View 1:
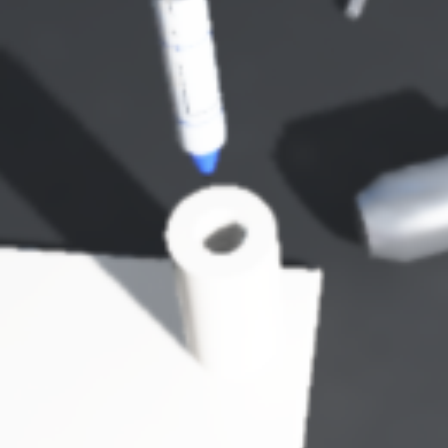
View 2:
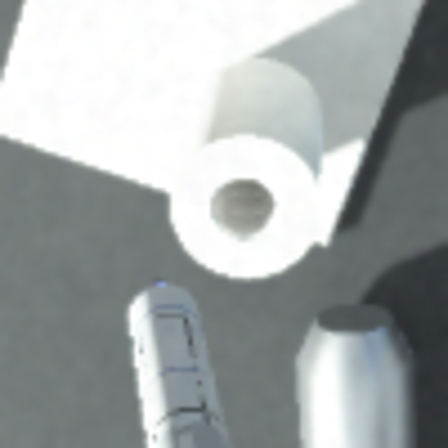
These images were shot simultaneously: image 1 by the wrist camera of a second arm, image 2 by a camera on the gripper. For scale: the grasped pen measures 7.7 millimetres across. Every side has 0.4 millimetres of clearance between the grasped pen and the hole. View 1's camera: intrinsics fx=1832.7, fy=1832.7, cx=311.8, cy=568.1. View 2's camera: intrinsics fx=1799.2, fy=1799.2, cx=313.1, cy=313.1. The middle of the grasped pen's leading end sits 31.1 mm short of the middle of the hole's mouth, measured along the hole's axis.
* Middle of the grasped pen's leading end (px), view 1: (208, 178)
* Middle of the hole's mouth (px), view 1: (221, 232)
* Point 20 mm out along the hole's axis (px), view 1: (213, 170)
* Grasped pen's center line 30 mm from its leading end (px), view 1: (185, 41)
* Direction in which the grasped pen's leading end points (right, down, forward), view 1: [0.07, 0.52, 0.85]
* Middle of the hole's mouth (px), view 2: (246, 208)
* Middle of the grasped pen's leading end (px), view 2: (158, 282)
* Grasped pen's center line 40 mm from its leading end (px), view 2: (187, 436)
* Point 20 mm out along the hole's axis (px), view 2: (238, 263)
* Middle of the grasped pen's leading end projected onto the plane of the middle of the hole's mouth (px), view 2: (179, 193)
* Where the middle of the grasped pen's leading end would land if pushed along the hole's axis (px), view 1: (221, 275)
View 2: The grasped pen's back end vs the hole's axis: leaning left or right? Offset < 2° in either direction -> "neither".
Right
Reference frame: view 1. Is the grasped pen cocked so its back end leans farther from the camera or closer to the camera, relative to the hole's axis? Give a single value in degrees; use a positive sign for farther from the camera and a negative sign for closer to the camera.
9
